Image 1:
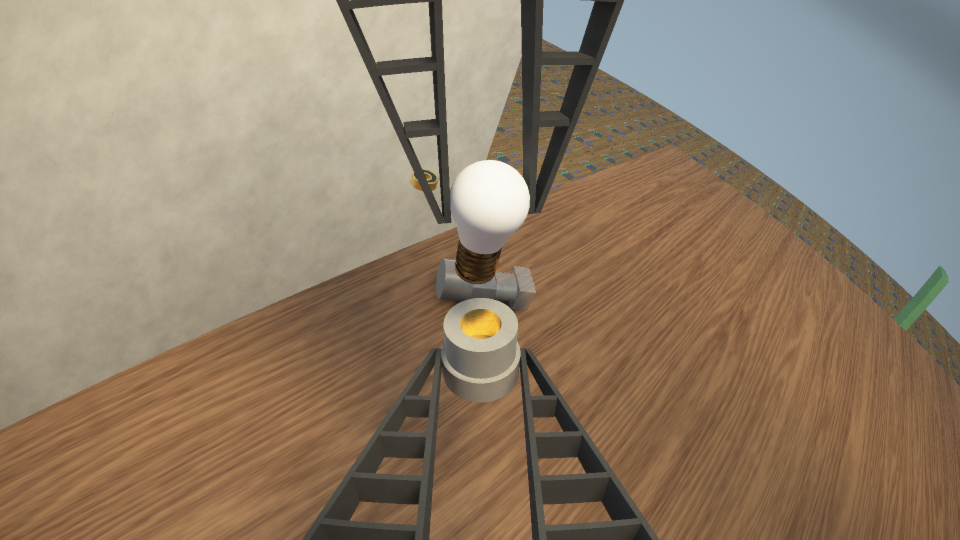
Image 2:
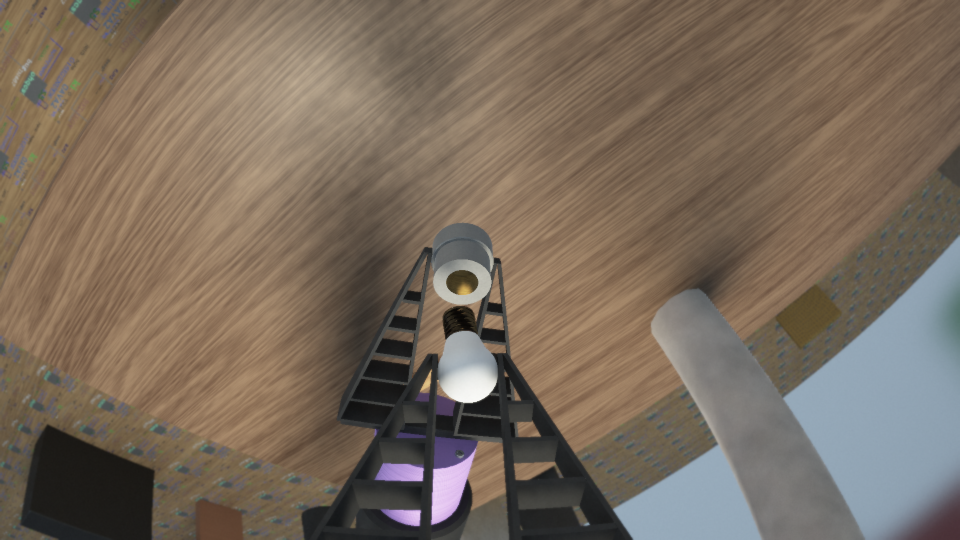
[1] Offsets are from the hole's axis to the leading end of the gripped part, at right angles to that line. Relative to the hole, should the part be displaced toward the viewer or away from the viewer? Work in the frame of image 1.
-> Toward the viewer

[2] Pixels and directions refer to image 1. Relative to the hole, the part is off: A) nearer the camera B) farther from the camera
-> B

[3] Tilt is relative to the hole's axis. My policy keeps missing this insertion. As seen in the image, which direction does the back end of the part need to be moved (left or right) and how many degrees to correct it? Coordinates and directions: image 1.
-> Left, 9 degrees

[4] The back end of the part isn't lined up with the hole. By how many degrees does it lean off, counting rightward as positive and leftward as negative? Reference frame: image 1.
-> +9°

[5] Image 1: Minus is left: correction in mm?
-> 1.6 mm

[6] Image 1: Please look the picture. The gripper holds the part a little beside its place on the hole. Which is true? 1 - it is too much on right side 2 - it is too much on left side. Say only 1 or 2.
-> 2

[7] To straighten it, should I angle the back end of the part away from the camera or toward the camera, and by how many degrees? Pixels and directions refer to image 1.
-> Away from the camera, 5 degrees
